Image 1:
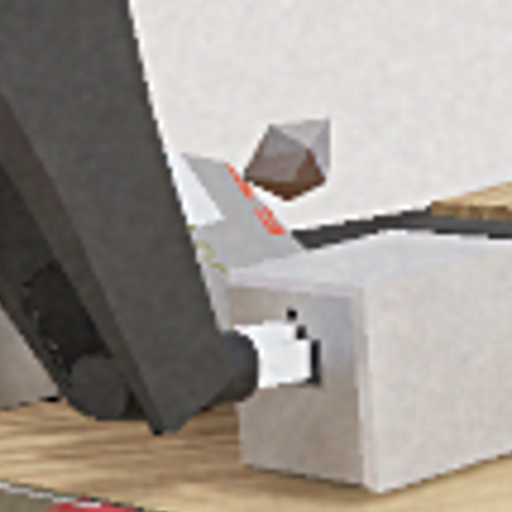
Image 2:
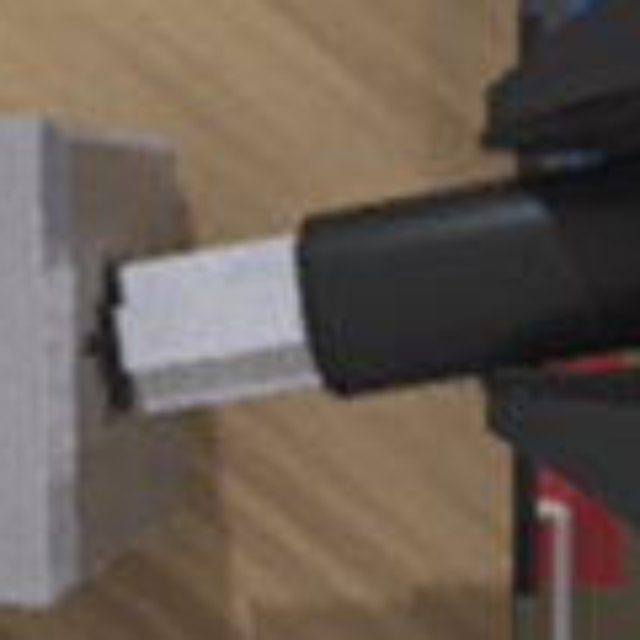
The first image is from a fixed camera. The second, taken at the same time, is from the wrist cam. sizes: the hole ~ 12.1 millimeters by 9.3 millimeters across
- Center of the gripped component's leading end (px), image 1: [283, 355]
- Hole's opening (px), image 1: [296, 361]
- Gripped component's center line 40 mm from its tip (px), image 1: [134, 381]
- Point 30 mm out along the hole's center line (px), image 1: [166, 398]
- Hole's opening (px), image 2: [117, 337]
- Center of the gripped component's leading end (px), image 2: [144, 339]
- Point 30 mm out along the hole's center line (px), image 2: [483, 336]
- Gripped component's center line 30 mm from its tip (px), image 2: [504, 275]
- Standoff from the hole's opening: 2.7 mm
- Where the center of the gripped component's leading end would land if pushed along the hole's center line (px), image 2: [112, 339]
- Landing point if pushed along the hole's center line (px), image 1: [295, 352]

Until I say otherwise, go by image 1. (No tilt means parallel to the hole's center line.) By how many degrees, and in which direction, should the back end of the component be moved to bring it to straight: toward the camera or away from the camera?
11°, away from the camera

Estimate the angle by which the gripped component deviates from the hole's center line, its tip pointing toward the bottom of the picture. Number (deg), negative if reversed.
3

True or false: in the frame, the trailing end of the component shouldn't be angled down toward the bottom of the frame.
False

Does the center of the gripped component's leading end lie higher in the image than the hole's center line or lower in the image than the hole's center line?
Higher

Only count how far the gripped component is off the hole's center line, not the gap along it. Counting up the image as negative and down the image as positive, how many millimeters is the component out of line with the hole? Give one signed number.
-1.6 mm

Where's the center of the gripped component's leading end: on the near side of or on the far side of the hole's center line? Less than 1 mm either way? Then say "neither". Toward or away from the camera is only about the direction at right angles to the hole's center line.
neither

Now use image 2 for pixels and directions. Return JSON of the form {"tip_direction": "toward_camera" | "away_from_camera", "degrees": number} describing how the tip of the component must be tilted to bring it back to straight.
{"tip_direction": "toward_camera", "degrees": 7}

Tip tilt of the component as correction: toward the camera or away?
As correction, the tip should be tilted 7° toward the camera.
